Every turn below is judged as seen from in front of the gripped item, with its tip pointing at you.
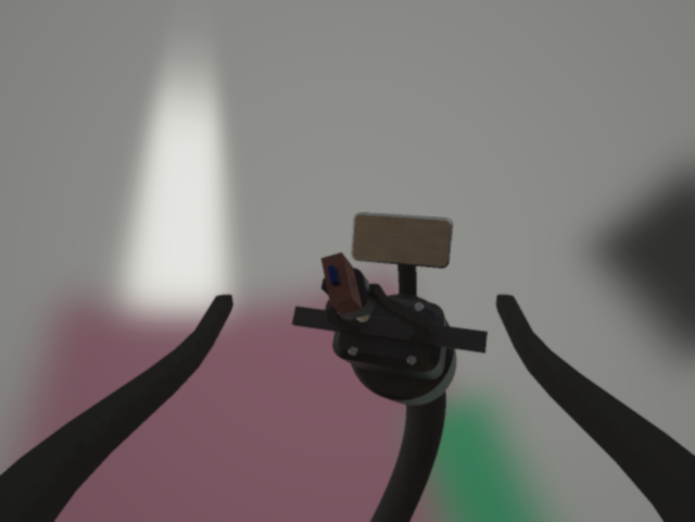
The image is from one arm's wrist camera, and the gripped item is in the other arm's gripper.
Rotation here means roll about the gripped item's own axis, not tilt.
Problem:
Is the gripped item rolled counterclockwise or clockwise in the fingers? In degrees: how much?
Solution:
22° counterclockwise
